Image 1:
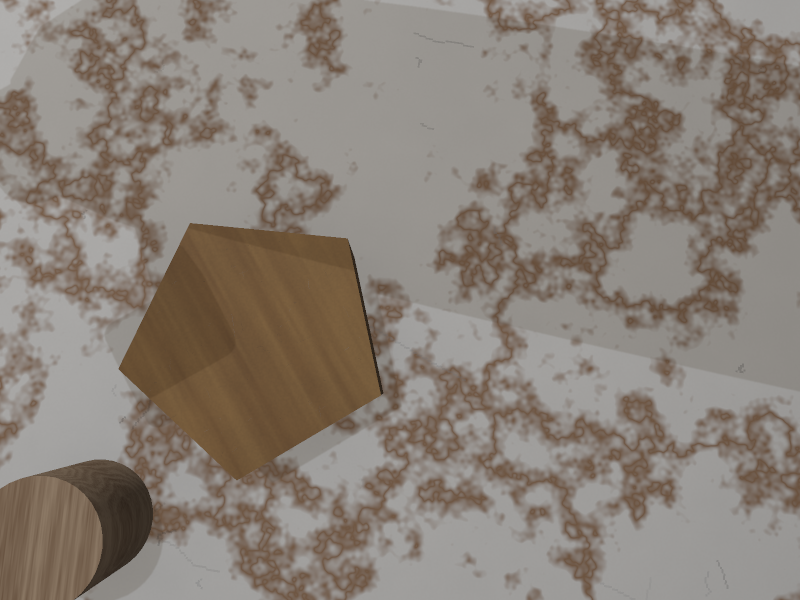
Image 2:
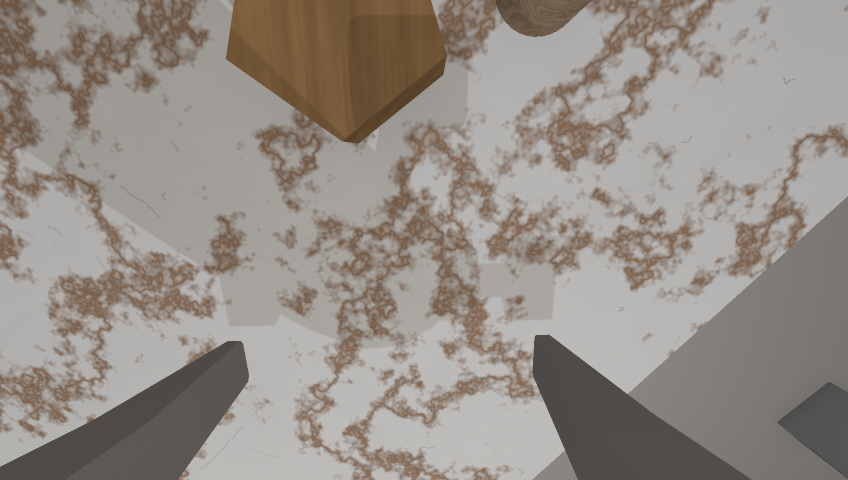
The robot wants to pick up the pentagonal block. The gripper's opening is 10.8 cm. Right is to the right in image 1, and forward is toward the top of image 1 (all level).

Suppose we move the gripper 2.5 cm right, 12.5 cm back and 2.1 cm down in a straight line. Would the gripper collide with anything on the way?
No.
